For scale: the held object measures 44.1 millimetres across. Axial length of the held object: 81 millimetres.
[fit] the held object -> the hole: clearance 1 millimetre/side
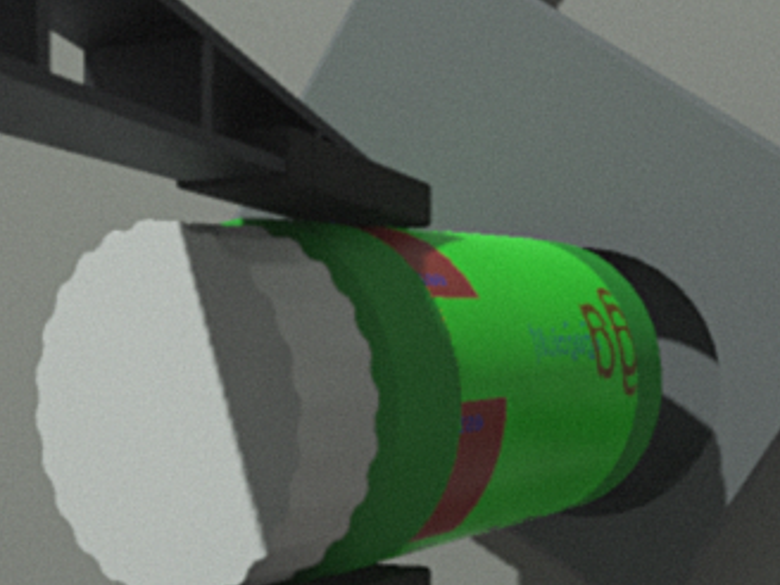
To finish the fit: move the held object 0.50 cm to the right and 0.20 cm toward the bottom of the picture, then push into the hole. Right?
No. Tilt the held object's back end 20° to the right, pivoting on its leading end. Then make that move, and slide it straight in.

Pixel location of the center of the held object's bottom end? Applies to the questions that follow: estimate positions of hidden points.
(547,375)

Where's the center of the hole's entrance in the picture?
(584,383)

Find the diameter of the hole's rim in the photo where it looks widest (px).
271 px

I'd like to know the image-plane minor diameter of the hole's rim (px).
264 px

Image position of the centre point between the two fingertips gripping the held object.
(383,396)

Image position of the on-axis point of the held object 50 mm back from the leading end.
(347,395)

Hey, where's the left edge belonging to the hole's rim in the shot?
(453,381)

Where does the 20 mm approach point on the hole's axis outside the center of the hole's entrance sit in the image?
(562,396)

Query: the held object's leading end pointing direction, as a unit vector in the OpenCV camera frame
[0.53, -0.05, 0.85]

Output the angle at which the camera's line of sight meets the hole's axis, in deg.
11°

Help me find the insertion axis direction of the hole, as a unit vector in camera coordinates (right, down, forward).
[0.20, -0.09, 0.98]

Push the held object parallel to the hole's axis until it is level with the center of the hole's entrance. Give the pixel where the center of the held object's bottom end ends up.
(555,371)

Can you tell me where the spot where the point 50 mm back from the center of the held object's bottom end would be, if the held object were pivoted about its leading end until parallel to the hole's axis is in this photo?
(469,410)
